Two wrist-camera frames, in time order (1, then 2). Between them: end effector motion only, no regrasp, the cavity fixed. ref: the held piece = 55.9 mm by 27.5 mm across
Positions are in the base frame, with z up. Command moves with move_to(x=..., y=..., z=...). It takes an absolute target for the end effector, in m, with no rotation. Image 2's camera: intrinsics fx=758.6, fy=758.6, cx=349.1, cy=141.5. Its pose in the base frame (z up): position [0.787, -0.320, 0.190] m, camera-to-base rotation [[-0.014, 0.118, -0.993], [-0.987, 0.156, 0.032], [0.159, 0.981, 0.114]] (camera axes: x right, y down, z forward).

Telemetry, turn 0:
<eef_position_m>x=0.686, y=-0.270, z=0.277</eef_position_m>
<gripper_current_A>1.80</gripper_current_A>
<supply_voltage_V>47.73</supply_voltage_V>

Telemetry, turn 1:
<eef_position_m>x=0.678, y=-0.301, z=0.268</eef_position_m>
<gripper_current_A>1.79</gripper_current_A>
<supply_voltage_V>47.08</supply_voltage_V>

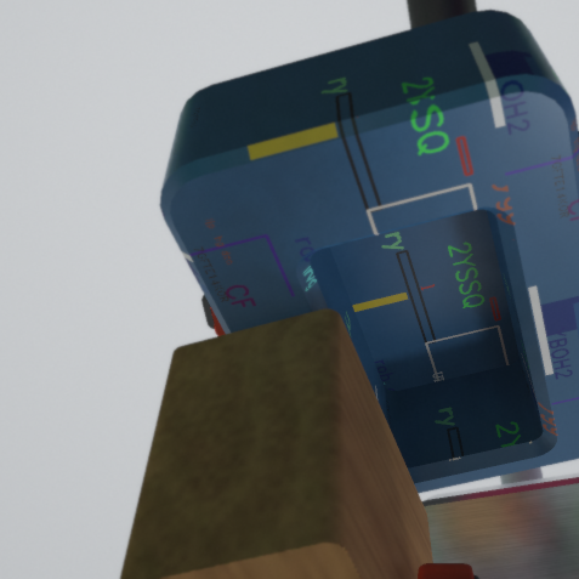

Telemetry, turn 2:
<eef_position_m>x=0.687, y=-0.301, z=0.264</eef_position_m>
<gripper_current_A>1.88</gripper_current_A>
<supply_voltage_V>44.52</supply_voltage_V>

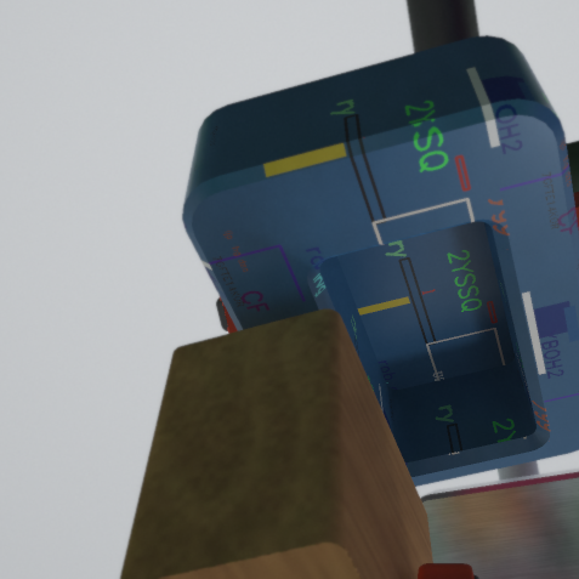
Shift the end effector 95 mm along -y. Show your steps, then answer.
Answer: Now at x=0.687, y=-0.301, z=0.264
Move by x=0.000, y=-0.095, z=0.000
x: 0.687 + 0.000 = 0.687
y: -0.301 - 0.095 = -0.396
z: 0.264 + 0.000 = 0.264
Answer: move_to(x=0.687, y=-0.396, z=0.264)
